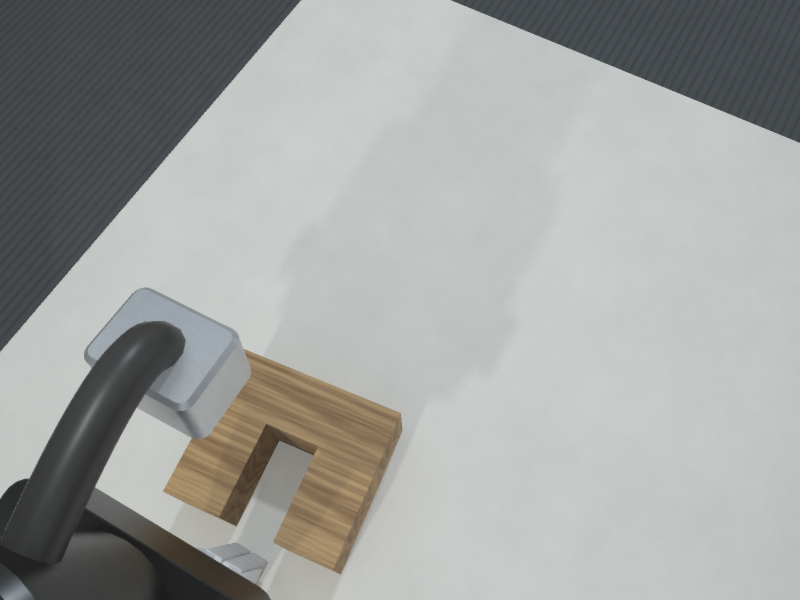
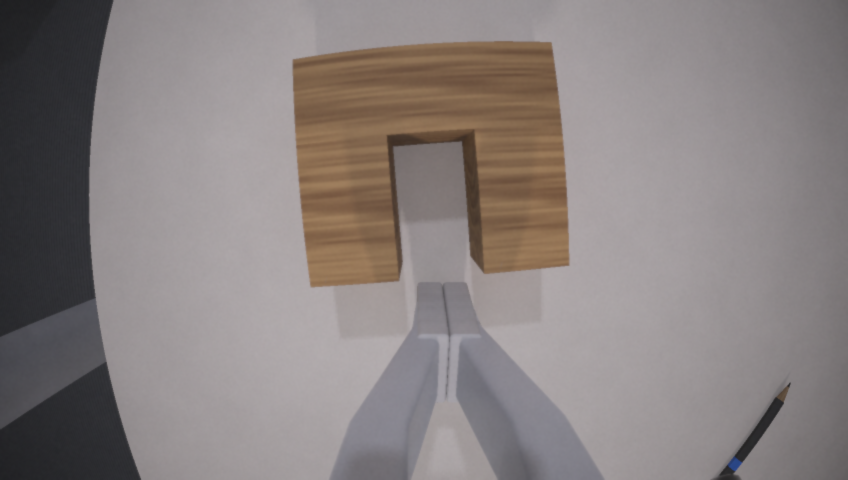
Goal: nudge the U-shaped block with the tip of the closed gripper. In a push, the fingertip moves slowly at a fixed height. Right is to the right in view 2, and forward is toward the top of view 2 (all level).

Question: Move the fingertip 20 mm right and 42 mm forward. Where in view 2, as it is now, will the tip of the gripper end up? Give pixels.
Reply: (495, 203)

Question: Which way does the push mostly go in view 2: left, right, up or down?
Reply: up

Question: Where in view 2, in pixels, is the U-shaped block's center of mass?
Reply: (430, 152)

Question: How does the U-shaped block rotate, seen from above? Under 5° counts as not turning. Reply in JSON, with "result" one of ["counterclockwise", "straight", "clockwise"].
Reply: {"result": "counterclockwise"}

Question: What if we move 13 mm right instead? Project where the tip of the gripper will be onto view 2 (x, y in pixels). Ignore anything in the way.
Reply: (474, 312)
